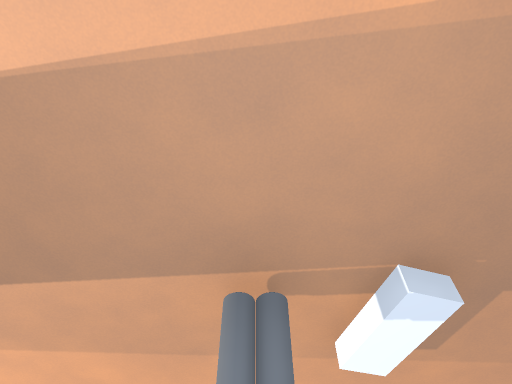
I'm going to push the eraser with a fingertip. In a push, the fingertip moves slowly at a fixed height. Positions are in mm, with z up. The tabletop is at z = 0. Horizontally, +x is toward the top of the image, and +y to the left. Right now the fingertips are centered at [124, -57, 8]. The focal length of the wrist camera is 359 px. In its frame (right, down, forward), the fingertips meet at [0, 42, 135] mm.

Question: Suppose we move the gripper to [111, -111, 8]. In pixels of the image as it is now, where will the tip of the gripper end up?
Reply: [391, 322]

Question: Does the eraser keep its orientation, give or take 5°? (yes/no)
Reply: no

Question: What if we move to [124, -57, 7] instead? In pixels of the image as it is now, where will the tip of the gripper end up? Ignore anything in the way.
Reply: [255, 301]

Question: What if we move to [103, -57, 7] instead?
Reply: [255, 332]
